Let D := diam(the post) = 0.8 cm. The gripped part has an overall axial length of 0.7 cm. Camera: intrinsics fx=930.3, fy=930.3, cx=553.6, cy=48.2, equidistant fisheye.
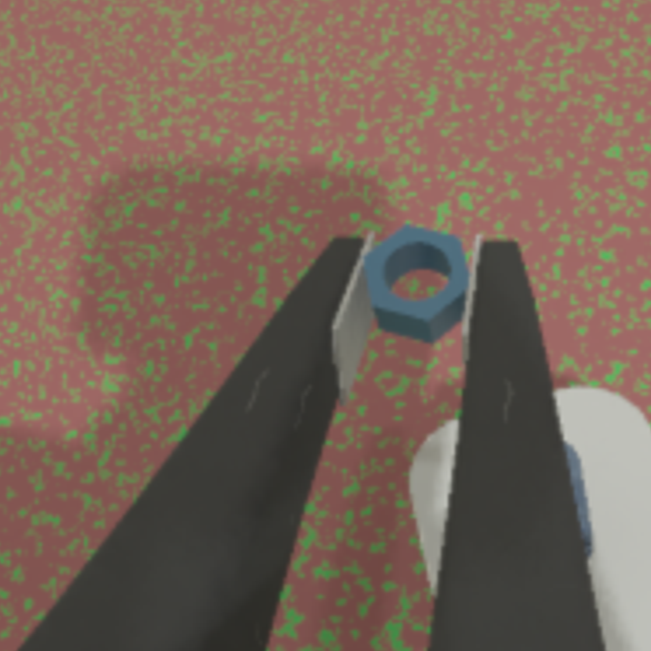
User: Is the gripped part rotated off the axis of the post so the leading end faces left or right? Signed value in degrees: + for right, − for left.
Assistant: -4
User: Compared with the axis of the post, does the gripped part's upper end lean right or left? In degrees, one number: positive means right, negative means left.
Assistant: 4
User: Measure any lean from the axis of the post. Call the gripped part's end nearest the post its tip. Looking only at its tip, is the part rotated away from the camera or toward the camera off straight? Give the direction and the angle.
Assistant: Away from the camera, 10°
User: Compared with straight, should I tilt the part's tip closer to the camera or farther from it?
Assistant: Closer to the camera.
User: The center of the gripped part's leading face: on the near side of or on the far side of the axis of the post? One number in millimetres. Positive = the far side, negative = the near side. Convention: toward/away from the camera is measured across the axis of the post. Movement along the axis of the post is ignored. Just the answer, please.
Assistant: 26.2
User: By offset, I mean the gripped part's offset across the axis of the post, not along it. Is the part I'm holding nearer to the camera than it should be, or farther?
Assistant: It's farther than it should be.
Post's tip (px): [547, 463]
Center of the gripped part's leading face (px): [422, 297]
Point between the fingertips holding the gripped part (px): [426, 268]
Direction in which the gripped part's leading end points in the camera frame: [-0.01, 0.71, 0.70]
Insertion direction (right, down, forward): [0.10, 0.81, 0.58]
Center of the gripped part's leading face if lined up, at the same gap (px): [542, 442]
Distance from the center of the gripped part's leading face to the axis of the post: 27.8 mm
